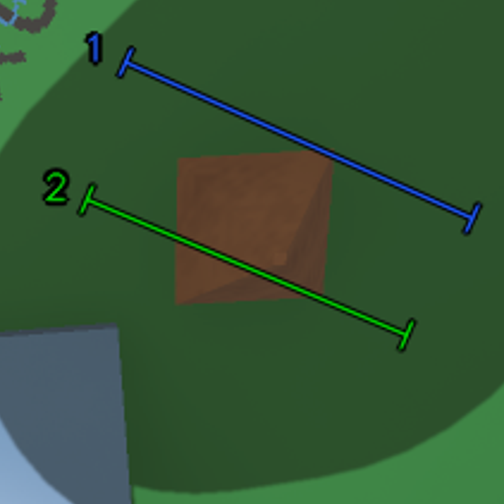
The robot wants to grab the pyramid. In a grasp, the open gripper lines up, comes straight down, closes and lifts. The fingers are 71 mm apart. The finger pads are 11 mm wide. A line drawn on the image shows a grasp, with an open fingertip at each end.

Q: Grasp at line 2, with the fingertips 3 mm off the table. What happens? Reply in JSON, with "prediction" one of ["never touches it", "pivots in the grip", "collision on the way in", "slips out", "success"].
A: {"prediction": "slips out"}
